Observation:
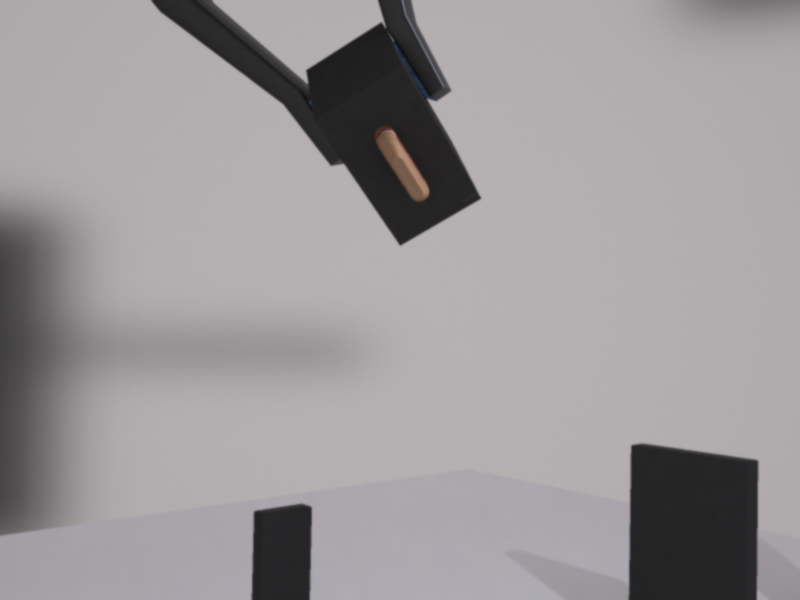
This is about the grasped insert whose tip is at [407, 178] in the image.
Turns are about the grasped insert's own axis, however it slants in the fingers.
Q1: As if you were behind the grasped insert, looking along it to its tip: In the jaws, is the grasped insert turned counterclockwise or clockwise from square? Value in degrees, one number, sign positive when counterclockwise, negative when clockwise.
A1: 4

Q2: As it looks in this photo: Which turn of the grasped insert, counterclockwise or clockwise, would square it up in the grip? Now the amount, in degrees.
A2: Counterclockwise, 4°

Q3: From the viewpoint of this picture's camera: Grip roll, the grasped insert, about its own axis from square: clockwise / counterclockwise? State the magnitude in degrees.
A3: Clockwise, 4°

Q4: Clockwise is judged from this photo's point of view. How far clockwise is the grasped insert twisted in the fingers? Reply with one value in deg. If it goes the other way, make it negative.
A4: 4
